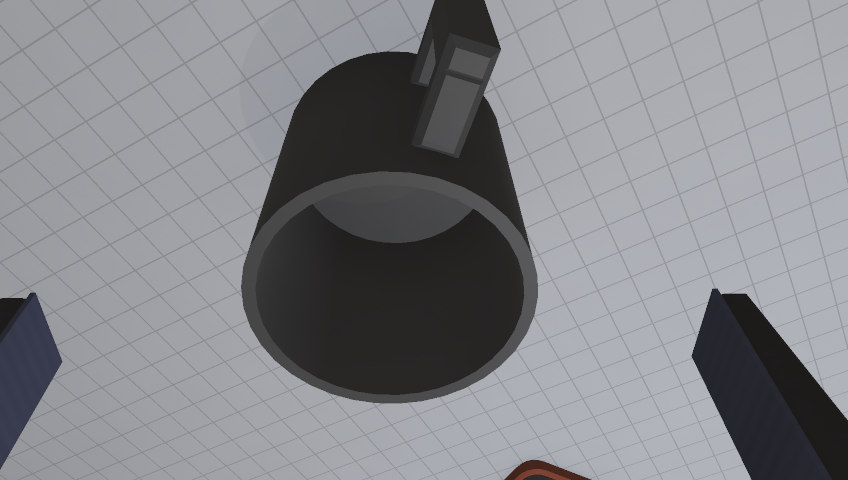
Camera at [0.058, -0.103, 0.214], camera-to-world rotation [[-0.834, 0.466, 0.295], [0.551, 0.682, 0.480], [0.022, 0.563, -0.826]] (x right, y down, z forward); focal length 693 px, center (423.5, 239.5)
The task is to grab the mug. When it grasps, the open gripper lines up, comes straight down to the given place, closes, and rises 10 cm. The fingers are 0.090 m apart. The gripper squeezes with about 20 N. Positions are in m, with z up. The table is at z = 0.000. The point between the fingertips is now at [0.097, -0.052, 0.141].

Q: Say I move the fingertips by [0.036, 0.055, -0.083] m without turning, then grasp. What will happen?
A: It's held firmly, and lifts cleanly.

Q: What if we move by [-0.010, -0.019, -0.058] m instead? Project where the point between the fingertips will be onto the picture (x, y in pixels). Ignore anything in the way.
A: [373, 35]

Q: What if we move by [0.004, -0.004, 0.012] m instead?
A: [330, 383]

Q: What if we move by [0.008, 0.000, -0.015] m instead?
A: [339, 285]

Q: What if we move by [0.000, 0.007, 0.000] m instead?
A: [407, 355]
